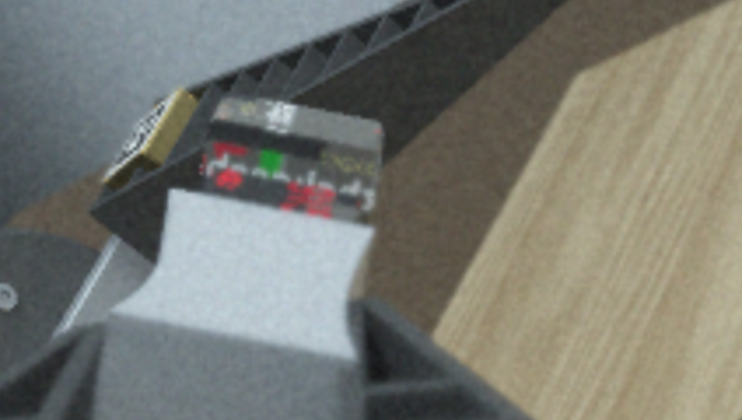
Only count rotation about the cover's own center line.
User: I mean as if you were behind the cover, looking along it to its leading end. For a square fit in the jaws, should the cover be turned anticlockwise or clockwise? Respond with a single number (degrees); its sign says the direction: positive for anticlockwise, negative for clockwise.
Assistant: 16
